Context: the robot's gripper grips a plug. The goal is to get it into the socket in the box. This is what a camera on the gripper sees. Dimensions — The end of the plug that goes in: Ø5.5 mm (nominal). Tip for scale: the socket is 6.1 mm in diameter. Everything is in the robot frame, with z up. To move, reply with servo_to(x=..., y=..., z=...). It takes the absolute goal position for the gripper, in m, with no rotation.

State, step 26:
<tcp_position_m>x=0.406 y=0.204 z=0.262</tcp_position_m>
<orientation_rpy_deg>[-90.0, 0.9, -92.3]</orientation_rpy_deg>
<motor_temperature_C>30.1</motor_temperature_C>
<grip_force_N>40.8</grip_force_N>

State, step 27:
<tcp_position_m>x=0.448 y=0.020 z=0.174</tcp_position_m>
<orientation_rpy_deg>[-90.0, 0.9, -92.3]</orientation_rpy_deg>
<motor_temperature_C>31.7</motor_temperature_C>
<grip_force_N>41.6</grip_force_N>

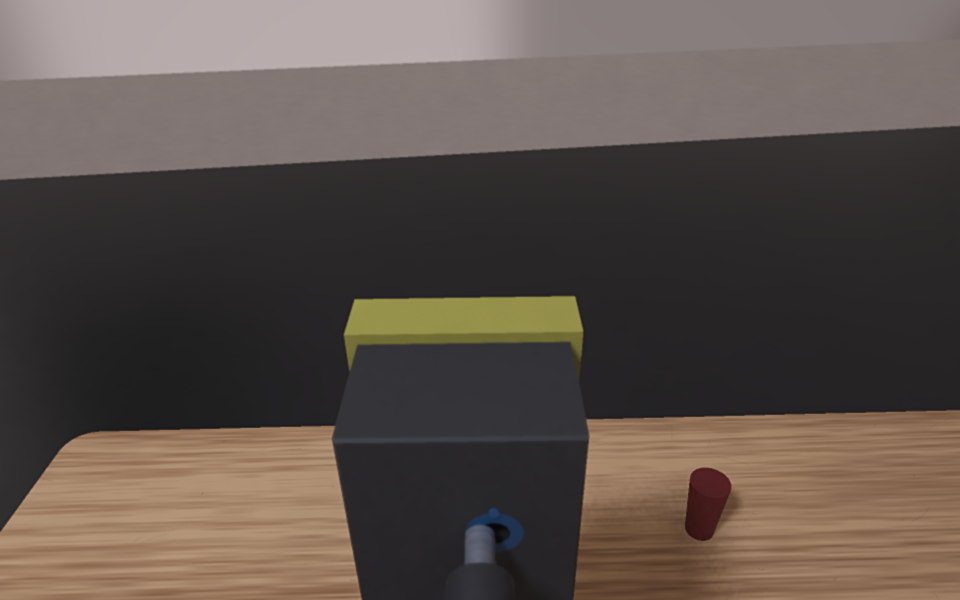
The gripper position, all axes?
x=0.448 y=0.020 z=0.174
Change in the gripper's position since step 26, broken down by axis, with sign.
x=0.042 y=-0.184 z=-0.088
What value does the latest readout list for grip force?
41.6 N
